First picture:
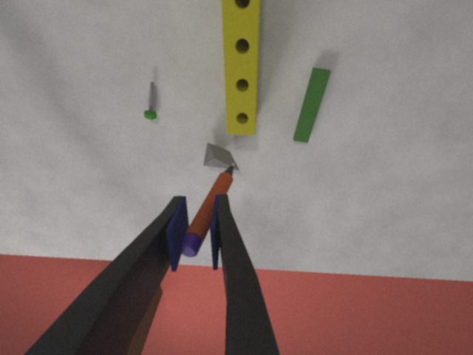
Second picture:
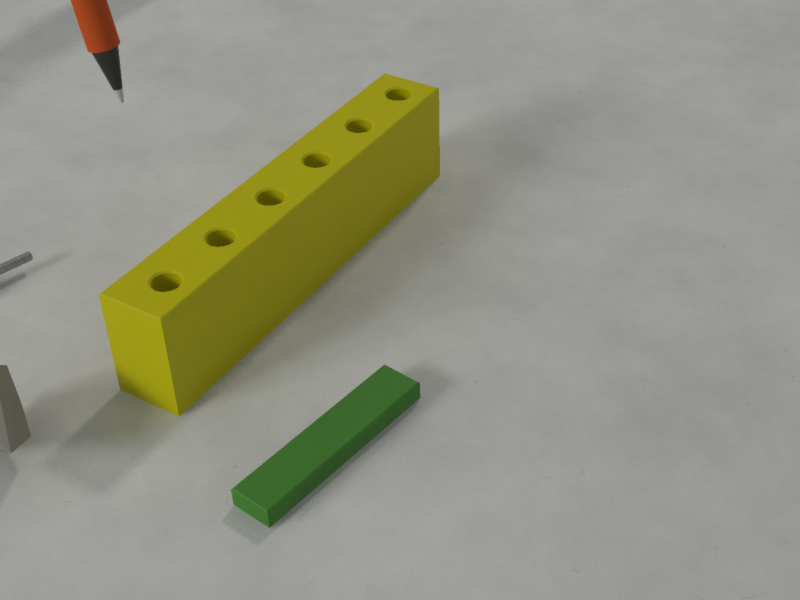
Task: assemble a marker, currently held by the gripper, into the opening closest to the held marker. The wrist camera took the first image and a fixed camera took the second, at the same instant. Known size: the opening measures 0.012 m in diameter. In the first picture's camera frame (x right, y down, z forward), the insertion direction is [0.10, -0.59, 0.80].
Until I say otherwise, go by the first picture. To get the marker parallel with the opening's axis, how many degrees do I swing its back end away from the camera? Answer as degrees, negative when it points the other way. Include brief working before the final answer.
If it were straight, the marker would be seen about 34° from end-on
It's seen about 37° from end-on
Its back end leans 37 - 34 = 3° away from the camera, so its leading end points toward the camera
=> -3
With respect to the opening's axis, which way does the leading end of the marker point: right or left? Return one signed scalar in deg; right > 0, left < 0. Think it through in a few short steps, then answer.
Leading end at (233, 163)
50 mm back along its center line: (211, 205)
If it were straight, that would be at (225, 206)
The difference has a component of 13.8 px left
At about 1.59 px/mm, that's 13.8 / 1.59 = 8.7 mm
Its back end leans asin(8.7 / 50) = 10° that way, so its leading end points right
=> 10
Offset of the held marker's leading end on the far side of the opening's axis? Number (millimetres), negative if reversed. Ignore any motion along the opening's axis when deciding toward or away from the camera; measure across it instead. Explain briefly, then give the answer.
The first picture: leading end at (233, 163), opening at (242, 118)
The second picture: leading end at (122, 102), opening at (165, 280)
Let g be the gap along the axis, d the offset away from the first picture's camera, and s the offset to the right in the first picture
s ≈ 0.2 mm
In the first picture it looks 35.1 mm out along the axis: 0.4 g + 0.92 d = 35.1
In the second picture it looks 62.1 mm out along the axis: 0.81 g - 0.32 d - 0.5 s = 62.1
Solving: g = 78.4 mm, d = 4.1 mm
=> 4.1
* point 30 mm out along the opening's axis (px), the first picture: (239, 131)
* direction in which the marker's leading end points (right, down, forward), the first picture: [0.27, -0.57, 0.77]
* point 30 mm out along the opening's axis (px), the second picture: (153, 215)
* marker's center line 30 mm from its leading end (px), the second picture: (94, 18)
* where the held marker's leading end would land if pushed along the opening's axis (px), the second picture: (157, 286)
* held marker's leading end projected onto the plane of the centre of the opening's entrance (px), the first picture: (241, 122)
